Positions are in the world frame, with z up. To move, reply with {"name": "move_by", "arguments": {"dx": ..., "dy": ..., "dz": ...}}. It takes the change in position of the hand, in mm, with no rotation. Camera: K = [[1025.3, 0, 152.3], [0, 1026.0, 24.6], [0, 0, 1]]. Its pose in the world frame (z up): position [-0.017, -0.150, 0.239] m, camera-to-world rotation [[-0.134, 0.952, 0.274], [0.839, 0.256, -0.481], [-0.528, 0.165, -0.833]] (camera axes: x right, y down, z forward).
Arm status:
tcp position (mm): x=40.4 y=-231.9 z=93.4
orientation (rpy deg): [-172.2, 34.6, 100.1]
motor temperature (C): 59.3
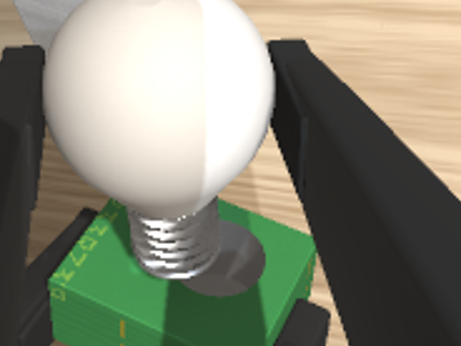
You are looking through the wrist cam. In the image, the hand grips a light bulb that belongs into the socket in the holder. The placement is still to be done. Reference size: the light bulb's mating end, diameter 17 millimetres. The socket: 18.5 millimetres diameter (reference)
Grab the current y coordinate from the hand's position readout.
-231.9 mm

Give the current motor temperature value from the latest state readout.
59.3 C

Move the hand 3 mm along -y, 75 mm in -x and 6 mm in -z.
{"name": "move_by", "arguments": {"dx": -75.0, "dy": -3.0, "dz": -6.0}}
